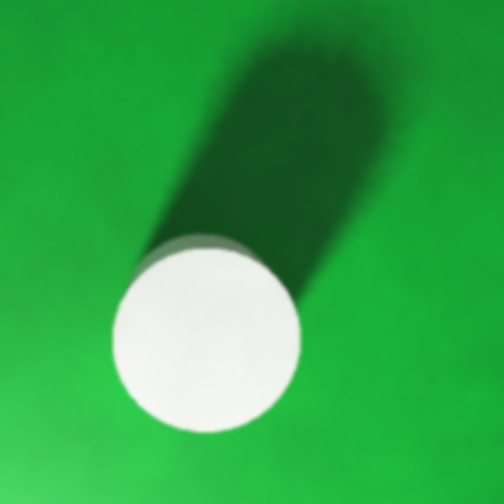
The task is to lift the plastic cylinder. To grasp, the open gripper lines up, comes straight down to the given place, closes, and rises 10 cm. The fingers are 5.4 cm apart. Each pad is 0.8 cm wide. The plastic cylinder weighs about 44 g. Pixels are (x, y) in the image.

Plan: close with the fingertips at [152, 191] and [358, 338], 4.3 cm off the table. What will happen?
The fingers miss it, and close on air.
